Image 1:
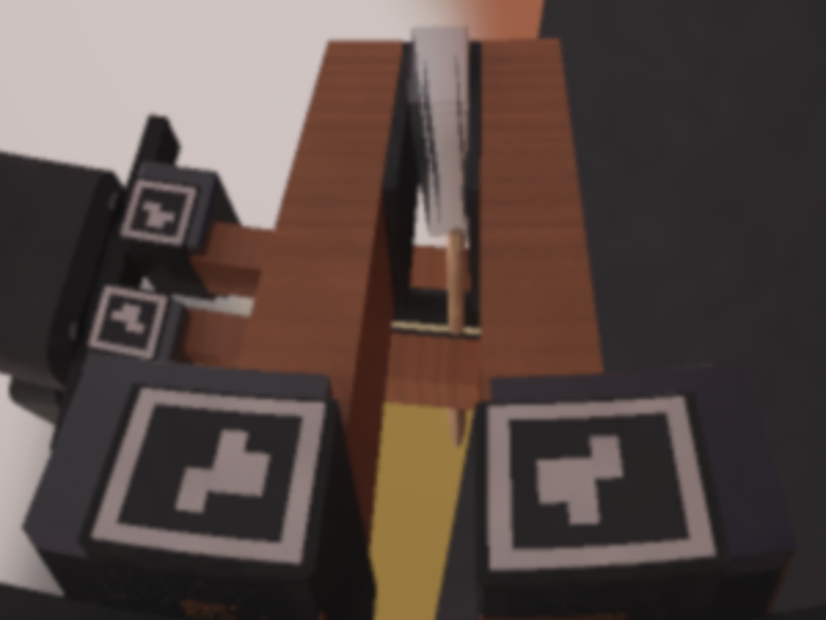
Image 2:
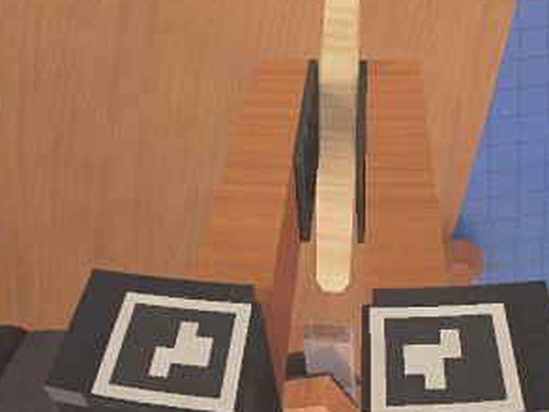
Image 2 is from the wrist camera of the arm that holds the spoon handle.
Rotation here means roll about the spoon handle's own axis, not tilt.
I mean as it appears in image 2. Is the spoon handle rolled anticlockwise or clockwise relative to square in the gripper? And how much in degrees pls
Clockwise, 5°
